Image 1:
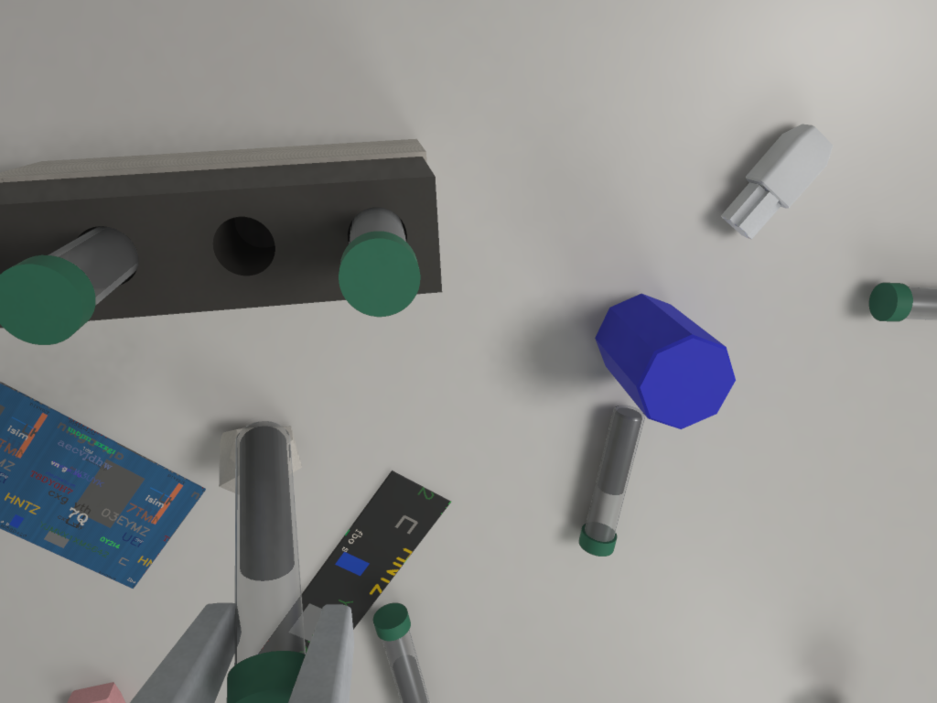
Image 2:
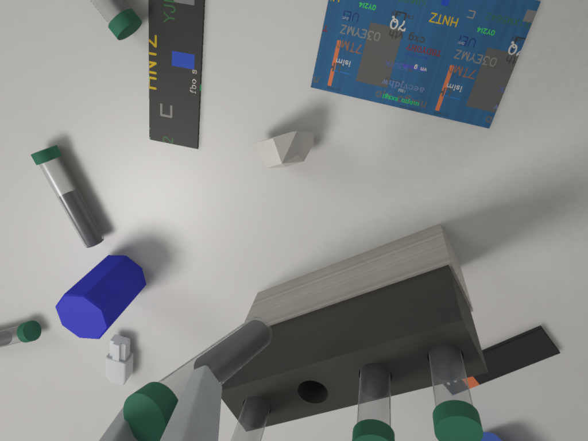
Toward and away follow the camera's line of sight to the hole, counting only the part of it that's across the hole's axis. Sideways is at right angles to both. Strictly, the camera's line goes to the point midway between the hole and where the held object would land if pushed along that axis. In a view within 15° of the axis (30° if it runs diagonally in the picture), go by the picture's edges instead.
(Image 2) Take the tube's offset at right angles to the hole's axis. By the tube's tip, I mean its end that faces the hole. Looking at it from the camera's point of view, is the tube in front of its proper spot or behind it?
front

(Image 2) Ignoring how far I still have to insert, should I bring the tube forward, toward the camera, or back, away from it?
I should bring it back.

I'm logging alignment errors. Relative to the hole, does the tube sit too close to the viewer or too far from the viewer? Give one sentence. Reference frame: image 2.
It sits too close to the viewer.

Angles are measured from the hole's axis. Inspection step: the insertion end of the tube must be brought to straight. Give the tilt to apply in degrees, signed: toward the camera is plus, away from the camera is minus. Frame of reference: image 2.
12°

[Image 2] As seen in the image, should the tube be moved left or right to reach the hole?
Right

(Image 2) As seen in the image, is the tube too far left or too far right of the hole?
Too far left

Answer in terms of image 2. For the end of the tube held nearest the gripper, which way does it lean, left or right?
left

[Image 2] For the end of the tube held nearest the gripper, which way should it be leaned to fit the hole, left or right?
right
